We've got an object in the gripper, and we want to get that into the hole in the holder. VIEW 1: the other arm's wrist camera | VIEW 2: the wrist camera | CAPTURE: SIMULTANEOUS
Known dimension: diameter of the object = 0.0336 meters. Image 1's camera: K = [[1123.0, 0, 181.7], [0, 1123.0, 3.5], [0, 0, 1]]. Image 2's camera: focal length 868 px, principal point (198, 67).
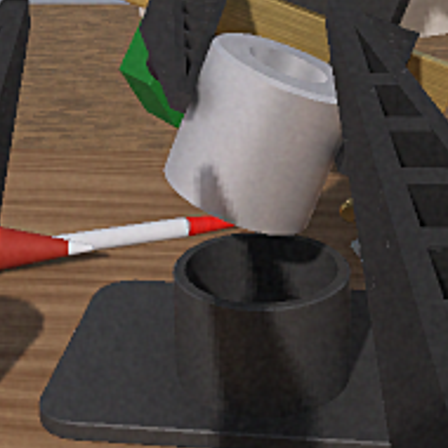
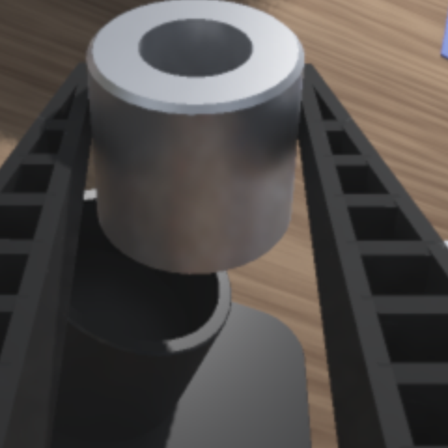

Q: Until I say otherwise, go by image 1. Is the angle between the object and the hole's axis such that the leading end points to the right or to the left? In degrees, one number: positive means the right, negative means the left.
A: -22
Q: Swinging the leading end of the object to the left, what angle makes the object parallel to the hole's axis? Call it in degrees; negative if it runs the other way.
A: -22
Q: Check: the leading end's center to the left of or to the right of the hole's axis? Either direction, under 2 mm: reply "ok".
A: left
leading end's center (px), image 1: (236, 193)
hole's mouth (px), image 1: (260, 267)
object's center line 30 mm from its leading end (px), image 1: (285, 70)
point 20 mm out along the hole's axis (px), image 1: (259, 182)
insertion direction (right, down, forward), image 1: [0.03, 0.98, 0.21]
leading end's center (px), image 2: (194, 203)
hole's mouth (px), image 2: (133, 263)
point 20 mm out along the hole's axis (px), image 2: (173, 183)
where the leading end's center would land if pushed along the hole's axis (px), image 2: (159, 270)
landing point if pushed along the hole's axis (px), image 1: (238, 266)
